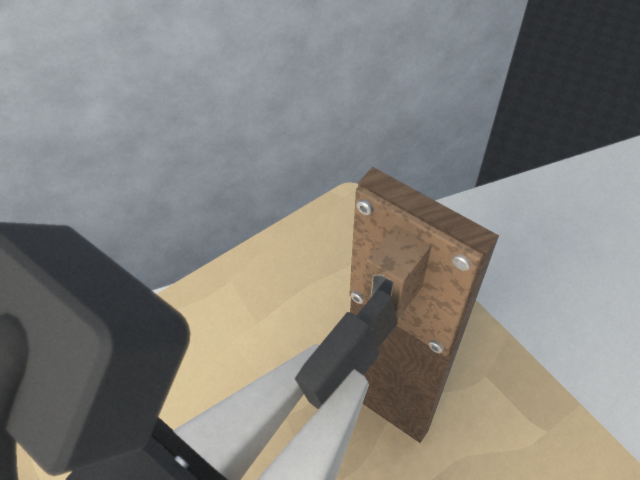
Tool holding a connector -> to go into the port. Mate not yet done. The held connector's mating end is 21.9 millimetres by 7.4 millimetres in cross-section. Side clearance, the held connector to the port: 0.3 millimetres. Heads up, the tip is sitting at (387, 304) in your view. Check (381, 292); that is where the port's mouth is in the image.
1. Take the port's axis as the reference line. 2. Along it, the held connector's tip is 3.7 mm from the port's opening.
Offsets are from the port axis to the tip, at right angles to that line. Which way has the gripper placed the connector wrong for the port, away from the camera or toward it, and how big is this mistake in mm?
Toward the camera, 2 mm.
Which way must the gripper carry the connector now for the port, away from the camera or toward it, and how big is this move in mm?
Away from the camera, 2 mm.
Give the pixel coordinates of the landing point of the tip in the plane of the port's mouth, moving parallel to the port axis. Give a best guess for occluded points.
(393, 297)
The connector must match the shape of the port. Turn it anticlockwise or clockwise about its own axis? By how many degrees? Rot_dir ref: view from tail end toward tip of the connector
clockwise, 7 degrees
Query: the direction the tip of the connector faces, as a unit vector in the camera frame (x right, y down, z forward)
[0.63, -0.71, 0.31]
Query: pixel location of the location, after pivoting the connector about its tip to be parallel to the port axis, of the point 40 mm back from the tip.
(323, 387)
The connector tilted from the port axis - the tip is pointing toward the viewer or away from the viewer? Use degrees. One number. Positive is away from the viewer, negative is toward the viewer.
-9
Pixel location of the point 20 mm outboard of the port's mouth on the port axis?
(350, 330)
